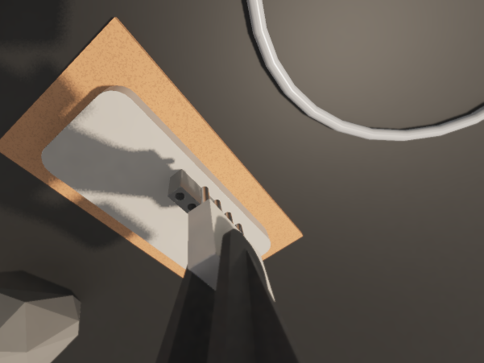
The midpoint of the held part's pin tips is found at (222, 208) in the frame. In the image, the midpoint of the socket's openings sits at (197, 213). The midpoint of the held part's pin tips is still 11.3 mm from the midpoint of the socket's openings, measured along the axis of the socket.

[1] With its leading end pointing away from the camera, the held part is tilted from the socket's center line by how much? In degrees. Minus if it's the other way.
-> 0
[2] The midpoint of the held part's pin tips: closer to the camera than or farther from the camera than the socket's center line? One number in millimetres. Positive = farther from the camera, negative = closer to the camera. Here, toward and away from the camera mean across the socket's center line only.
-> -9.4
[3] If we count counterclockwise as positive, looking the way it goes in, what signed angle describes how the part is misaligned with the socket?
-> -3°
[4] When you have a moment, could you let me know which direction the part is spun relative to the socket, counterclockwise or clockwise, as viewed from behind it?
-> Clockwise
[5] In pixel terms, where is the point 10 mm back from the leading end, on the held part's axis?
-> (225, 224)
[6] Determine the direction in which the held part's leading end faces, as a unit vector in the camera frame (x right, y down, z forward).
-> [-0.12, -0.52, 0.84]
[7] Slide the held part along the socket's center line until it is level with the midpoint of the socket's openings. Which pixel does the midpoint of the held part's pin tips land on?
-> (219, 193)
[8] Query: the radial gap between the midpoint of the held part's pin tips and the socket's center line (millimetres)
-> 14.3 mm
